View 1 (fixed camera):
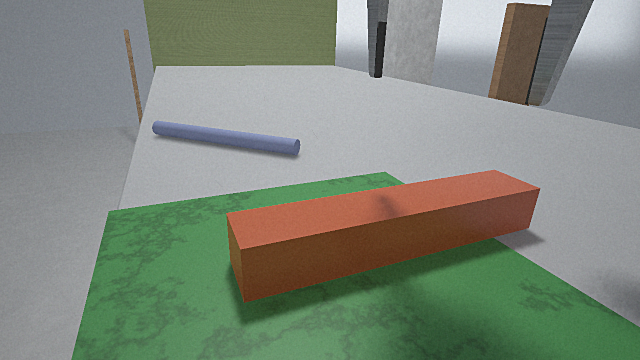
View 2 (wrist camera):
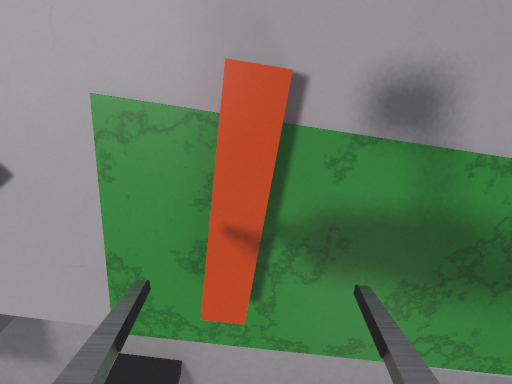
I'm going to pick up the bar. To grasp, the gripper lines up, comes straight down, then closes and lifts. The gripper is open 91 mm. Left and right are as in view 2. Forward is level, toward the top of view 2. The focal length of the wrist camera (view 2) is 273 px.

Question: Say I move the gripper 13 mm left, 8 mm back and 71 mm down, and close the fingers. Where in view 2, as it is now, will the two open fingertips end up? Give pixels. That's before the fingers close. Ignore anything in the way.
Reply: [170, 219] and [301, 222]

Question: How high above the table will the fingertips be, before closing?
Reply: 23 mm

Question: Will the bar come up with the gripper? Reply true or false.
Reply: true

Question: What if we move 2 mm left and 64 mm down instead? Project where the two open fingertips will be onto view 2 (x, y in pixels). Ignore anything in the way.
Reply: [181, 214] and [319, 217]

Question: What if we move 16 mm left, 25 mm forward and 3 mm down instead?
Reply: [105, 231] and [323, 237]

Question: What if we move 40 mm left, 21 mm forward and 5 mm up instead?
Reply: [37, 251] and [266, 256]

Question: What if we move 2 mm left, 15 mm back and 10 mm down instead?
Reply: [157, 293] and [338, 297]
